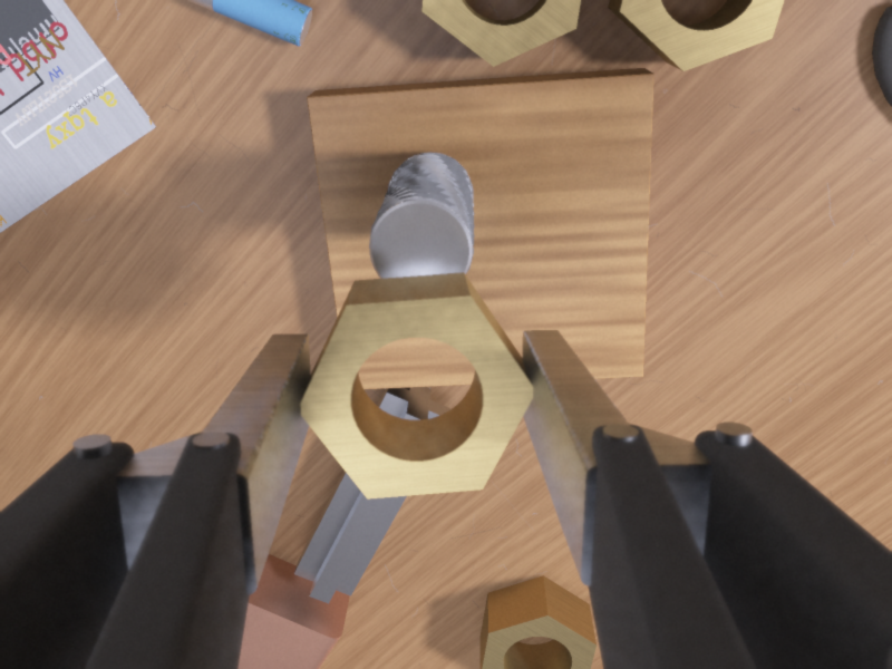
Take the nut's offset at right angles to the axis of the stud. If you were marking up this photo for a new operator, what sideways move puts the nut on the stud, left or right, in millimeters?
Left, 3.2 mm
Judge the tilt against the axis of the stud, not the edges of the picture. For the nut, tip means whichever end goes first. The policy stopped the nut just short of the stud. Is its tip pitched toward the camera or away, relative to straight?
Its tip is pitched away from the camera.
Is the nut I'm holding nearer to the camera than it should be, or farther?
It's farther than it should be.
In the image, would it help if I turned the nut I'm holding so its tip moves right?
Yes
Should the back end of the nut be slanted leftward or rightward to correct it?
It should be slanted leftward.
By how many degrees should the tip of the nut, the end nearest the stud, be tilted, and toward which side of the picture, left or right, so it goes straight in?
3° to the right
